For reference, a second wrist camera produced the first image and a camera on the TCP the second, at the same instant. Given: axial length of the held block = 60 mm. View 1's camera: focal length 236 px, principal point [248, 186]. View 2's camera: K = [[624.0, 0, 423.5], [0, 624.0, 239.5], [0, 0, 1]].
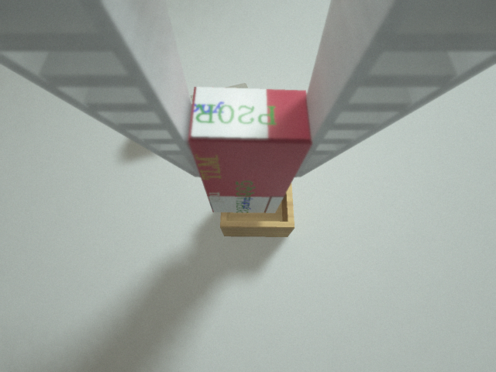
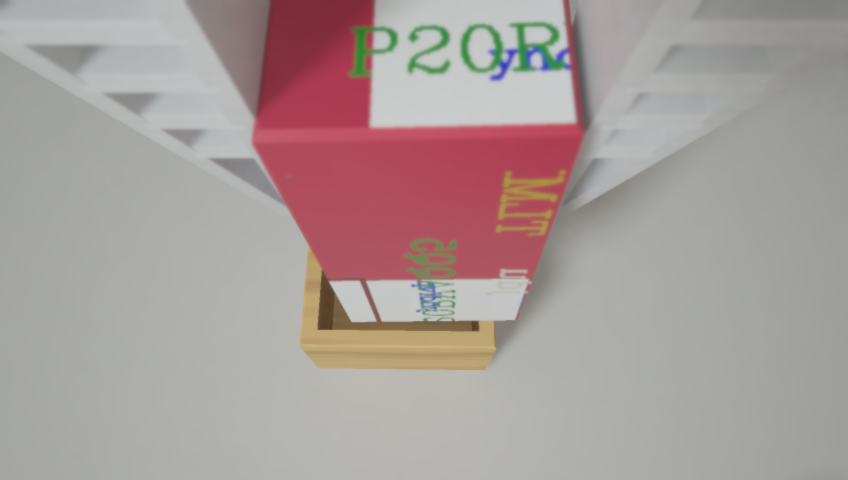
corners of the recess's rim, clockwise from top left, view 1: [228, 187], [286, 188], [288, 221], [226, 220]
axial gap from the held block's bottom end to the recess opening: 8 mm
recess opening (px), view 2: [399, 285]
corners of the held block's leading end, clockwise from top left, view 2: [360, 241], [508, 239], [512, 316], [357, 318]
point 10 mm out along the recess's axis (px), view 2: [397, 268]
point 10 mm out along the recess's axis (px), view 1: [258, 197]
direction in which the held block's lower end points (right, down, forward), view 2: [0.04, 0.39, 0.92]
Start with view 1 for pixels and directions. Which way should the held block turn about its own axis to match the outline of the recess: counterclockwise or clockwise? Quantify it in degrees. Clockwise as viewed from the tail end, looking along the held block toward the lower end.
clockwise, 1°
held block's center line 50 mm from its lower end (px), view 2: [421, 120]
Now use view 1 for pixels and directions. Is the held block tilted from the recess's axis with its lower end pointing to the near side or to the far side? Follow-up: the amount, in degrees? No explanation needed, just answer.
far side, 1°
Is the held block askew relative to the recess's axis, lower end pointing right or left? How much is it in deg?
left, 2°
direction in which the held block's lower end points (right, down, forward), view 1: [-0.04, 0.38, 0.92]
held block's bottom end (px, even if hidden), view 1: [244, 196]
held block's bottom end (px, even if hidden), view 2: [434, 278]
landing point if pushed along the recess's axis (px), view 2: [433, 290]
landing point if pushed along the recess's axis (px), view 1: [244, 202]
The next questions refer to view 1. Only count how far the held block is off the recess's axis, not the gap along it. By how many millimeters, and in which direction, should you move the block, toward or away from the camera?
1 mm toward the camera
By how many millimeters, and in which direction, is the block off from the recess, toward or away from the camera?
1 mm away from the camera
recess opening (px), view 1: [257, 204]
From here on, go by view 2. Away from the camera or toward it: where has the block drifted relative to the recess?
Toward it
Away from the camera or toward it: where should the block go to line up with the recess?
Away from it
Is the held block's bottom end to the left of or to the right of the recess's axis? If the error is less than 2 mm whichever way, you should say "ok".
right
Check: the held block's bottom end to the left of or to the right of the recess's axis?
right
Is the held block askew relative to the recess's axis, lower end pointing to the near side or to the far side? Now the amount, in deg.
near side, 1°
